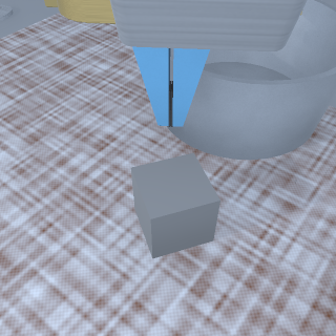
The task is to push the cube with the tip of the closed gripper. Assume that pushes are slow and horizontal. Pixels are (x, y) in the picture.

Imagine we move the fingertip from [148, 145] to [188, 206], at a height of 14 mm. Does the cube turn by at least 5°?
Yes.
